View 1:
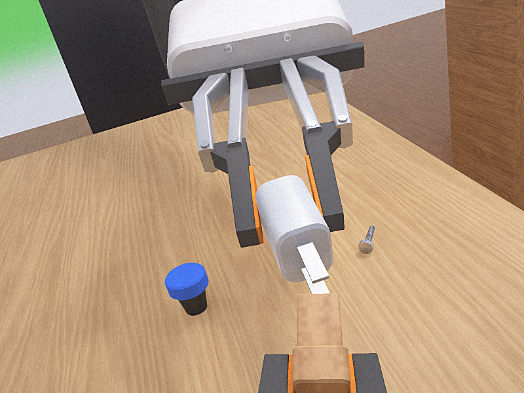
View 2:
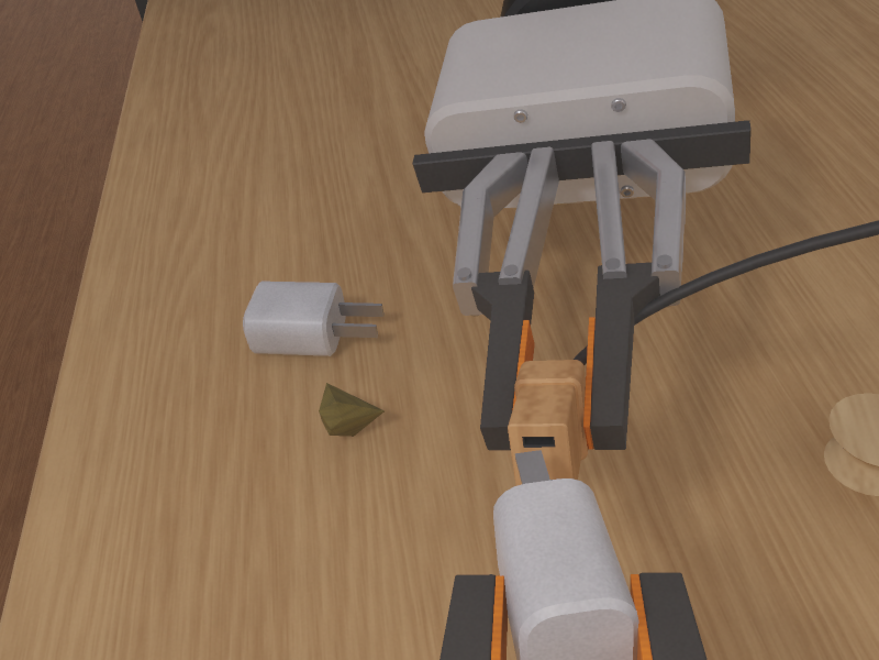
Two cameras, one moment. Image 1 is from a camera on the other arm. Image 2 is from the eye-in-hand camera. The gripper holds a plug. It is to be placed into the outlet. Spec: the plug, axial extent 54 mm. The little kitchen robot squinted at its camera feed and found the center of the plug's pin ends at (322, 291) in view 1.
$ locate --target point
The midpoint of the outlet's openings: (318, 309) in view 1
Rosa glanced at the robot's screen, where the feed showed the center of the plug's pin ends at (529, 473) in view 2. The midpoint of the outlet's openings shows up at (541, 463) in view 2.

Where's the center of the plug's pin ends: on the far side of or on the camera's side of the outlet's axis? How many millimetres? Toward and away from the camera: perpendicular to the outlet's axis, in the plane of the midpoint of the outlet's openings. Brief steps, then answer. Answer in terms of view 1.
View 1: tip at (322, 291), outlet at (318, 309)
View 2: tip at (529, 473), outlet at (541, 463)
Let g be the gap along the axis, d the offset away from view 1's camera, and s the offset to the right in view 1
s ≈ 1.9 mm
In view 1 it looks 6.6 mm out along the axis: 0.87 g - 0.5 d = 6.6
In view 2 it looks 3.0 mm out along the axis: 0.58 g + 0.78 d + 0.23 s = 3.0
Solving: g = 6.6 mm, d = -1.6 mm
=> Camera's side, 1.6 mm
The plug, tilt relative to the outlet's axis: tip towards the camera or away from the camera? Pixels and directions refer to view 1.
Towards
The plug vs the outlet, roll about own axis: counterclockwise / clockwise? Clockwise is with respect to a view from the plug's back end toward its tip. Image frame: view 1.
Clockwise
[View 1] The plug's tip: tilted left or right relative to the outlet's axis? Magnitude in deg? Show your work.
Tip at (322, 291)
50 mm back along its center line: (284, 208)
If it were straight, that would be at (318, 192)
The difference has a component of 34.6 px left
At about 2.28 px/mm, that's 34.6 / 2.28 = 15.2 mm
Its back end leans asin(15.2 / 50) = 18° that way, so its tip points right
=> Right, 18°
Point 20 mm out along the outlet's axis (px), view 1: (316, 264)
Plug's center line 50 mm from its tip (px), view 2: (576, 644)
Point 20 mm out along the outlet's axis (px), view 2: (530, 513)
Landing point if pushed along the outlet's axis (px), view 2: (533, 458)
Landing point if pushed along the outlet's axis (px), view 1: (323, 307)
